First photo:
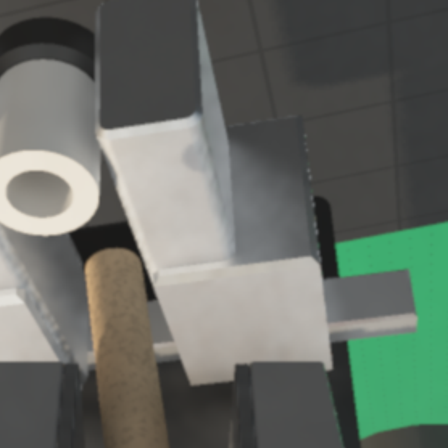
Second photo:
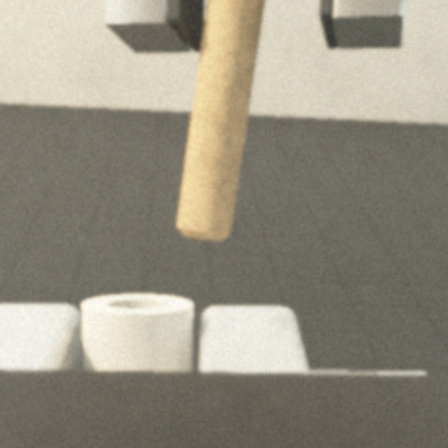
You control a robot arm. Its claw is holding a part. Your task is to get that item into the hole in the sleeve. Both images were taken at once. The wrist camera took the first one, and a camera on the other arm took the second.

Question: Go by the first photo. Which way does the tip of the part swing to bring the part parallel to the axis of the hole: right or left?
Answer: Right
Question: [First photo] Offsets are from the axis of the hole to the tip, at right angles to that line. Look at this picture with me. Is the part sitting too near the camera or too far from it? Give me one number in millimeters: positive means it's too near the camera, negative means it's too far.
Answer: -1.3 mm
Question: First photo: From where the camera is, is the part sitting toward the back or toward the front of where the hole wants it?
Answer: back
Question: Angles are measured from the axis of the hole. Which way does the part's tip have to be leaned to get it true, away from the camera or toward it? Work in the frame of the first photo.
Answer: Toward
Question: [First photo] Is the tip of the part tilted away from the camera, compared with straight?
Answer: Yes
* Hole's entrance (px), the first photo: (39, 194)
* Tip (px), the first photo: (112, 262)
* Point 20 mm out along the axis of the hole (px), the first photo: (26, 325)
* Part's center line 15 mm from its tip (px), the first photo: (125, 361)
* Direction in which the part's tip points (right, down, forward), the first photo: [-0.12, -0.77, 0.63]
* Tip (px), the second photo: (202, 237)
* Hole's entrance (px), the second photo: (137, 303)
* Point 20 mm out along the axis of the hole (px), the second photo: (135, 139)
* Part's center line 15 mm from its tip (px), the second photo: (221, 106)
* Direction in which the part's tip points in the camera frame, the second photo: [-0.13, 0.94, 0.30]
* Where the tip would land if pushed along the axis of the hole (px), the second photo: (201, 310)
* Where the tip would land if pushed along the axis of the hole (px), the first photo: (114, 208)
